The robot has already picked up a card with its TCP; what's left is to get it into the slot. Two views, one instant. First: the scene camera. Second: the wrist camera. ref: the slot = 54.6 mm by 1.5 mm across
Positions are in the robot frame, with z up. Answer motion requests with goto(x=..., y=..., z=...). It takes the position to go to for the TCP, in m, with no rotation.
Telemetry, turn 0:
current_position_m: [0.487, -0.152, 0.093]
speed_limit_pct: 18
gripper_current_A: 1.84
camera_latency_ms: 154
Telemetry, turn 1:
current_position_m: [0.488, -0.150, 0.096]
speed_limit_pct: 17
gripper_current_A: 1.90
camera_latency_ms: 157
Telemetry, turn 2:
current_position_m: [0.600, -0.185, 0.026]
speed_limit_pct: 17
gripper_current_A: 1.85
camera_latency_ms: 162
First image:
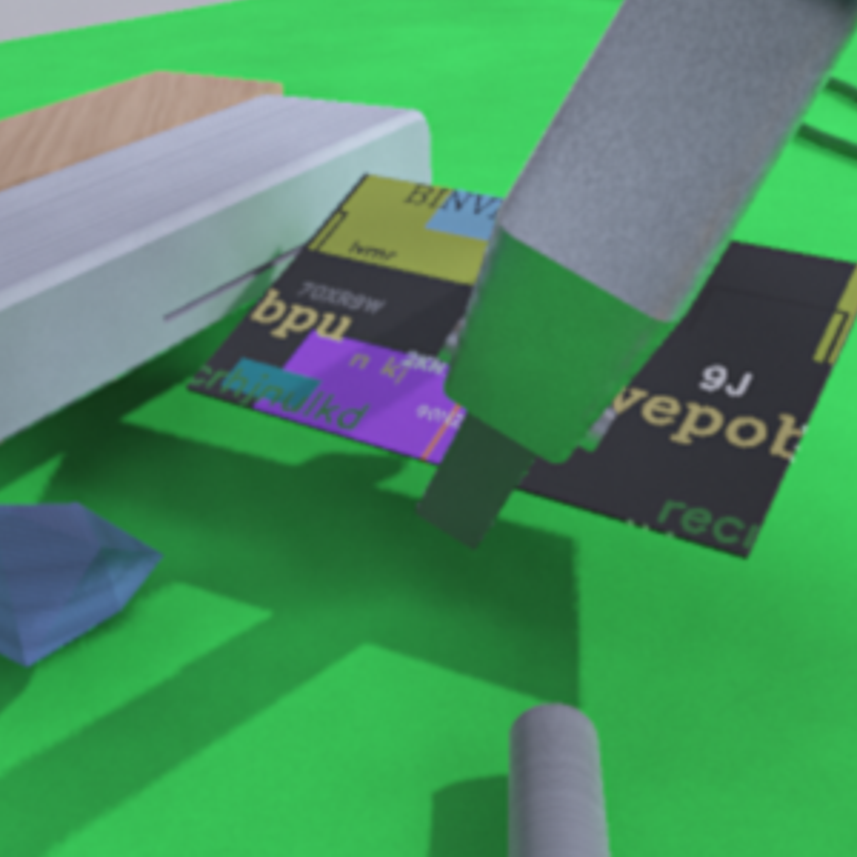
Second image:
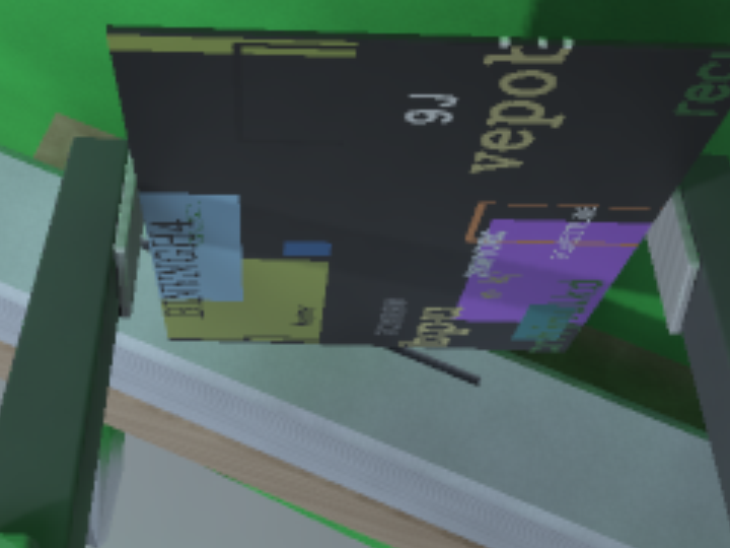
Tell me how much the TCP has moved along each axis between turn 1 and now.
[0.112, -0.035, -0.070]
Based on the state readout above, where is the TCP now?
[0.600, -0.185, 0.026]
